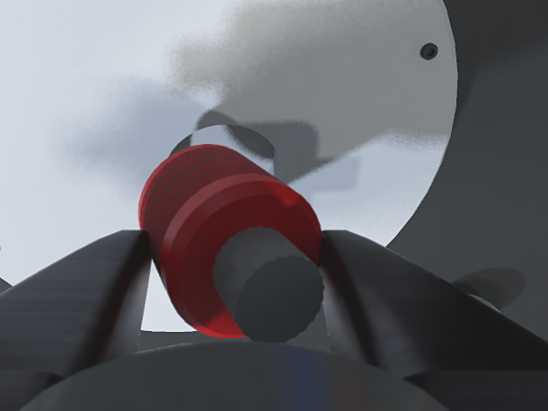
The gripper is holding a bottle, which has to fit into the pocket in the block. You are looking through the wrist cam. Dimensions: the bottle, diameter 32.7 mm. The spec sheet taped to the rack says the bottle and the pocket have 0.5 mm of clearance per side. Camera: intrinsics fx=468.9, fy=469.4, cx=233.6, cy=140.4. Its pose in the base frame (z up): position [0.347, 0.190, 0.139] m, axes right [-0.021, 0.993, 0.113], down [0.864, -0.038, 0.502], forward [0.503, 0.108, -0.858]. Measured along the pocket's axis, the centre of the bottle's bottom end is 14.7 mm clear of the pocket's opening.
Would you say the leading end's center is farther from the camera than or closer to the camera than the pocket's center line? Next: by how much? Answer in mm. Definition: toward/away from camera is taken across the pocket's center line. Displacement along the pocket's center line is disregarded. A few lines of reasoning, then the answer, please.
Leading end at (201, 204), pocket at (223, 177)
Gap along the axis ≈ 14.7 mm
Pushed straight in, it lands at (198, 172)
Its miss has a component of 7.8 px closer to the camera
Scale that way ≈ 2.93 px/mm
Offset = 7.8 / 2.93 = 2.7 mm
=> 2.7 mm closer
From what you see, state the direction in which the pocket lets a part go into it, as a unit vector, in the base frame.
[0.00, 0.00, -1.00]
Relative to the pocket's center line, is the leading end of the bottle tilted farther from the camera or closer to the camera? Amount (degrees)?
15 degrees farther
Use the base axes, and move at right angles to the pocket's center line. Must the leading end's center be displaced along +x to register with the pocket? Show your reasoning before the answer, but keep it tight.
Move right ≈ 6.7 mm, along [-0.10, 1.00, 0.00]
Move farther from the camera ≈ 2.7 mm, along [1.00, 0.10, 0.00]
x: 6.7 × -0.1 + 2.7 × 1.0 = 2.0 mm
=> Yes
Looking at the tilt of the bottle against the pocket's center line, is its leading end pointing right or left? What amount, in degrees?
16 degrees left
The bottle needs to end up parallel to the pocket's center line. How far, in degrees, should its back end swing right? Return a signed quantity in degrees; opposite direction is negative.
-16
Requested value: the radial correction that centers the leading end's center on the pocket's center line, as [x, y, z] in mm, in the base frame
[2.0, 7.0, 0.0]
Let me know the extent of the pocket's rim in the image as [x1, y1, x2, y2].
[163, 124, 281, 223]
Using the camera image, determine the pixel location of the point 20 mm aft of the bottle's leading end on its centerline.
(228, 237)
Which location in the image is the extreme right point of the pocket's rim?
(281, 169)
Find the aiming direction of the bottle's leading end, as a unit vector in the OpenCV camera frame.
[-0.36, -0.23, 0.91]
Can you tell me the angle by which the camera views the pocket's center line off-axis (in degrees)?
35
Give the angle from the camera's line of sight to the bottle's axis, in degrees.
27
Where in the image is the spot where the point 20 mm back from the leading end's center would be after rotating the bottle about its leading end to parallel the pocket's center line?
(206, 261)
